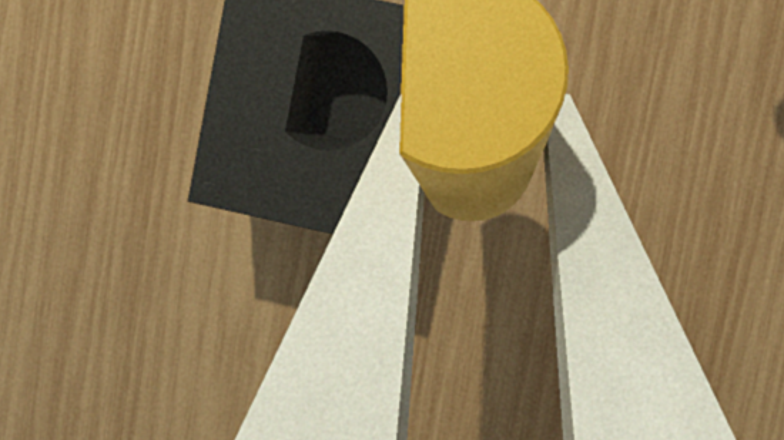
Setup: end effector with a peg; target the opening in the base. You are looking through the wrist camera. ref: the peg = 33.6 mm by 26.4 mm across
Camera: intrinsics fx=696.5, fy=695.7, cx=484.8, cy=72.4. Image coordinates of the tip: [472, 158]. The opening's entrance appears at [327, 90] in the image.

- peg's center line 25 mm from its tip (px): [470, 140]
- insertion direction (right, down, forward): [0.04, -0.06, 1.00]
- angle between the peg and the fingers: 61.8 deg
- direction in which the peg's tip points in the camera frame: [0.00, 0.29, 0.96]
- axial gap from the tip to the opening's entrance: 6 mm
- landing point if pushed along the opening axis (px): [473, 154]

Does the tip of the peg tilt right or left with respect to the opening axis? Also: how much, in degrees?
2.4 deg left

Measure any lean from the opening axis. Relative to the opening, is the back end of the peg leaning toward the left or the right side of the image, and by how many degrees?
Toward the right side, 2.4 degrees

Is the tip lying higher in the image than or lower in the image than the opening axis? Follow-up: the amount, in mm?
18 mm lower

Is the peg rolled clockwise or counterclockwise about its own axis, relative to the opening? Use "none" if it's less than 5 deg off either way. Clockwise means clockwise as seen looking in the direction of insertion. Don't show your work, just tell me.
counterclockwise

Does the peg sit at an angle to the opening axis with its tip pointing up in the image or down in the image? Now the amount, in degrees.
20.5 deg down

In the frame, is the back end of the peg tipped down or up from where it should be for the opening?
up
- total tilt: 20.6 deg
